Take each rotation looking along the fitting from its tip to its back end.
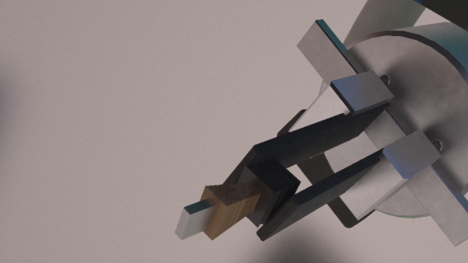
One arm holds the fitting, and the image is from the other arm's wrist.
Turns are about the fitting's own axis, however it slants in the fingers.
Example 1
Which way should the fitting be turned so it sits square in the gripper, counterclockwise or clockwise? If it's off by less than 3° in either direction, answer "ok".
clockwise
